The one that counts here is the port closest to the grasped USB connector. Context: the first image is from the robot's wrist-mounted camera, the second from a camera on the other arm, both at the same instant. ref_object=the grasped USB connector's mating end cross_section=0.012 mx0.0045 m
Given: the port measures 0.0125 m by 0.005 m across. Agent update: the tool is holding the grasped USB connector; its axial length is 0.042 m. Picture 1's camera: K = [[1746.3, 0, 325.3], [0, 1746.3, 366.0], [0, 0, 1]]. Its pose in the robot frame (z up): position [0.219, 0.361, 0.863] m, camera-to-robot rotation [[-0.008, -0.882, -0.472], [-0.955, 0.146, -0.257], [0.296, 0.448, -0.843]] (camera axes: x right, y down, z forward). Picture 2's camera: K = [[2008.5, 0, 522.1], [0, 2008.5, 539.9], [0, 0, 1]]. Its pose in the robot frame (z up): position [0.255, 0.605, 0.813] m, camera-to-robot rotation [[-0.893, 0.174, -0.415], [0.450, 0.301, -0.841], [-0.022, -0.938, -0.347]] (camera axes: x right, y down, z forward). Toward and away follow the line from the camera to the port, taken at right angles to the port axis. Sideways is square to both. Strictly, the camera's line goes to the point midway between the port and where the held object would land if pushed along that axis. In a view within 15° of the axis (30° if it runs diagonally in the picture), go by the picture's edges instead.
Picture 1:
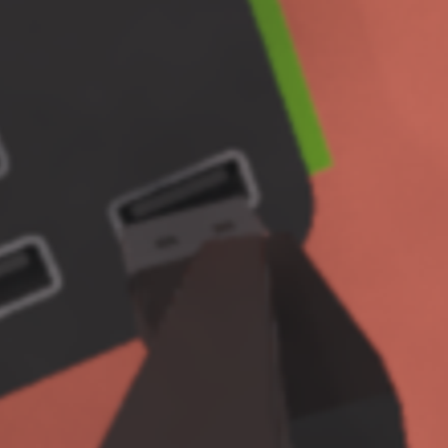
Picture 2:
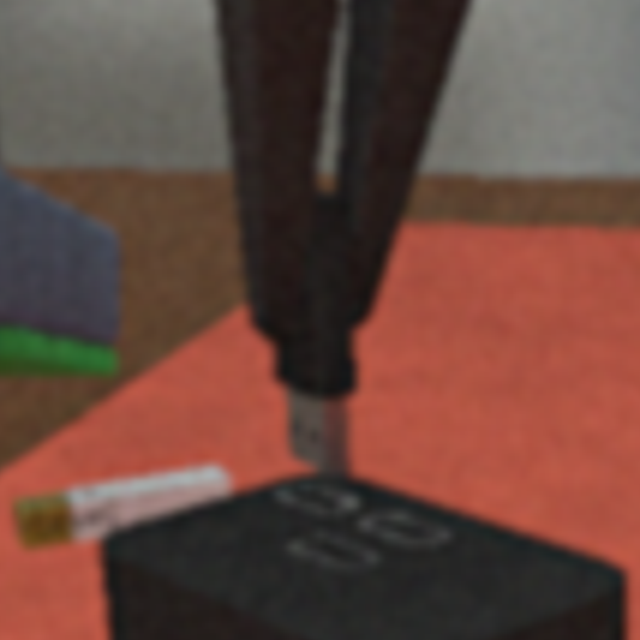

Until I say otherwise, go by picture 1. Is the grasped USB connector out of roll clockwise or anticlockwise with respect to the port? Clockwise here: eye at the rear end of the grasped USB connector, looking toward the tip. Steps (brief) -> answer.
Across its tip, its midline runs from (122, 249) to (247, 216)
Matched to the port, that would run from (125, 258) to (244, 207)
So it's rolled about 9° clockwise
=> Clockwise
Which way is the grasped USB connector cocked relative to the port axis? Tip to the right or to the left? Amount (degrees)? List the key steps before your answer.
Tip at (185, 232)
30 mm back along its center line: (273, 381)
If it were straight, that would be at (273, 381)
The difference has a component of 0.0 px to the left
At about 12.91 px/mm, that's 0.0 / 12.91 = 0.0 mm
Its rear end leans asin(0.0 / 30) = 0° that way
=> 0°
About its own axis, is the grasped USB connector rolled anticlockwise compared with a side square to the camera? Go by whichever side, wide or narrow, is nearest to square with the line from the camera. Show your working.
Across its tip, its midline runs from (122, 249) to (247, 216)
Square to the camera, that would run from (128, 265) to (241, 199)
So it's rolled about 18° clockwise
=> No
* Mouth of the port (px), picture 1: (184, 203)
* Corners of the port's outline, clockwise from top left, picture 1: (114, 207), (236, 155), (252, 200), (132, 251)
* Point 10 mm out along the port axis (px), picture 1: (209, 244)
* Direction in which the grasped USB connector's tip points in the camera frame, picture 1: [-0.30, -0.45, 0.84]
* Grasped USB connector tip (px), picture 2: (320, 464)
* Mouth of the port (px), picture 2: (317, 498)
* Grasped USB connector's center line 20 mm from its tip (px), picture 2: (312, 336)
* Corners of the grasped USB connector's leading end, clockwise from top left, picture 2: (288, 457), (314, 452), (352, 471), (326, 477)
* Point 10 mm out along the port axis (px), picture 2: (313, 436)
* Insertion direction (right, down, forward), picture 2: [0.02, 0.94, 0.35]
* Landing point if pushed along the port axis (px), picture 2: (322, 500)
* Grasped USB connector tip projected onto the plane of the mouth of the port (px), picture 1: (171, 209)
